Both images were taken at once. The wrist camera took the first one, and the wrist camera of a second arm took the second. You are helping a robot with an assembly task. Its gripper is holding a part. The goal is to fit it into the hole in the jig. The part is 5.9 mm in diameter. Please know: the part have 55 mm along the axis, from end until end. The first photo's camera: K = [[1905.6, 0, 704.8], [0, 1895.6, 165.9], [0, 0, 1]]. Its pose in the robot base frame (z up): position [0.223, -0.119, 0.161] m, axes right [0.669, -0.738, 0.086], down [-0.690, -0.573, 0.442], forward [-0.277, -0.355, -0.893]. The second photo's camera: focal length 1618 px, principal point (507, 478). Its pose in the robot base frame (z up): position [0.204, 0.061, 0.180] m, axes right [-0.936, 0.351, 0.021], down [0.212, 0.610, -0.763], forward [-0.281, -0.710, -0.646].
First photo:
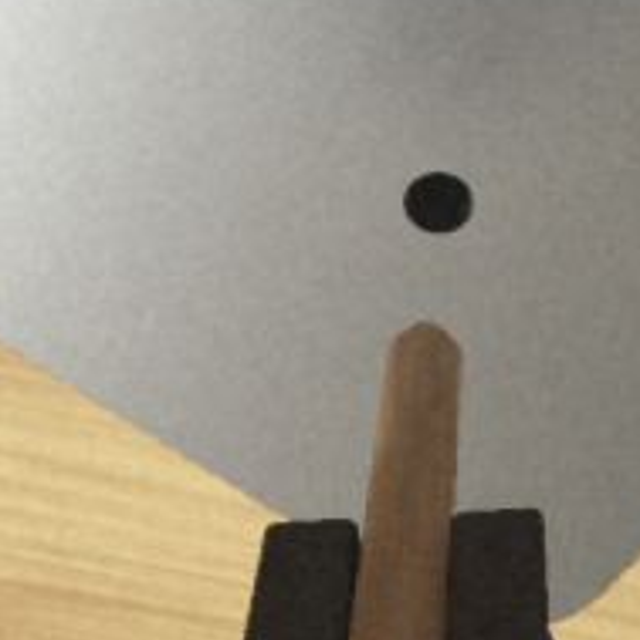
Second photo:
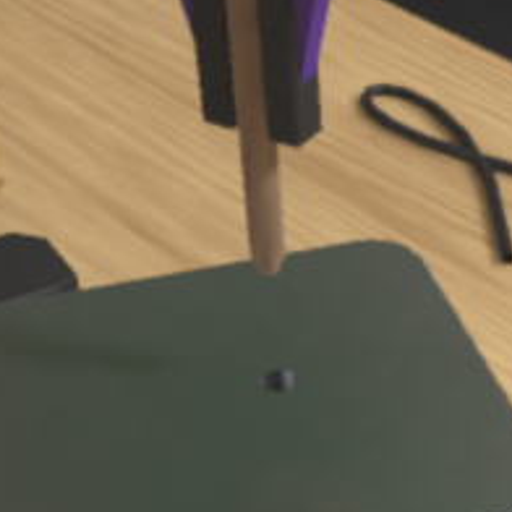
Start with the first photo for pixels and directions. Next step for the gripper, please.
It's lined up and straight, so push it straight in.
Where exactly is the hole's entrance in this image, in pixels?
(438, 203)
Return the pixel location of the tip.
(426, 336)
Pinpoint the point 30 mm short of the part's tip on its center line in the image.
(403, 579)
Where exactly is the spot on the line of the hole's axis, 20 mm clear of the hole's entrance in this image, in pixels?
(429, 318)
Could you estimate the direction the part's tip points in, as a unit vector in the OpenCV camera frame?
[-0.08, -0.44, 0.89]
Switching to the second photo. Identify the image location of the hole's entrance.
(278, 380)
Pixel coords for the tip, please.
(269, 270)
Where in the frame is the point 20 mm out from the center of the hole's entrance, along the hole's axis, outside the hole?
(270, 284)
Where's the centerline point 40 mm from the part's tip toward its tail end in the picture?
(249, 44)
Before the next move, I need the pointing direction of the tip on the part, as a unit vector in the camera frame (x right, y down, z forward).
[-0.02, 0.76, 0.65]
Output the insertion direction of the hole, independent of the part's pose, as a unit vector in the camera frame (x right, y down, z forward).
[-0.02, 0.76, 0.65]
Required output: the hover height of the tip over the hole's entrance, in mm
23 mm
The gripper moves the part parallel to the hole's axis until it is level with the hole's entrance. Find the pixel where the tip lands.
(279, 380)
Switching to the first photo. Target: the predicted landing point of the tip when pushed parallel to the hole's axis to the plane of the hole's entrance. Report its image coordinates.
(437, 203)
